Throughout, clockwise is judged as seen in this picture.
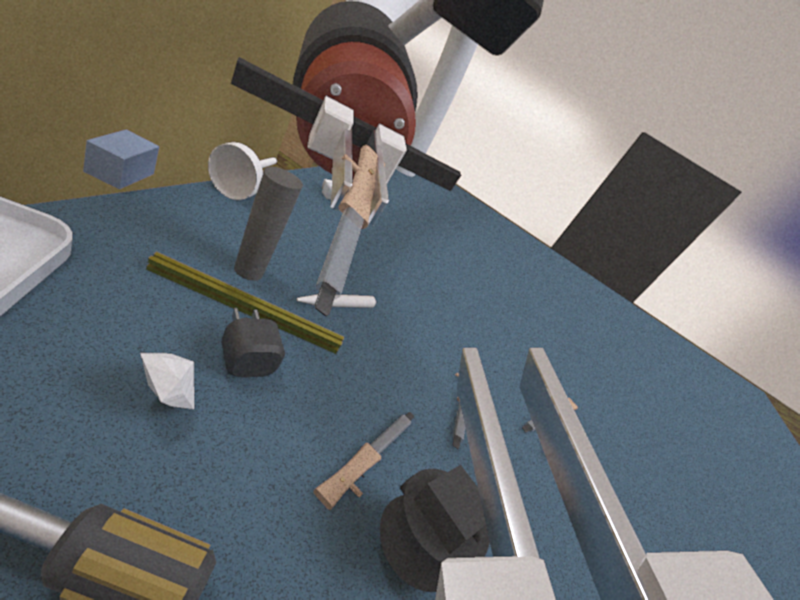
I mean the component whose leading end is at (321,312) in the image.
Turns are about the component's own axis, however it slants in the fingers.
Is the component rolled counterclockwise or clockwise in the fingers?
clockwise

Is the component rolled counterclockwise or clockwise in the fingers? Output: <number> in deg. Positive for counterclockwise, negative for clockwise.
-17
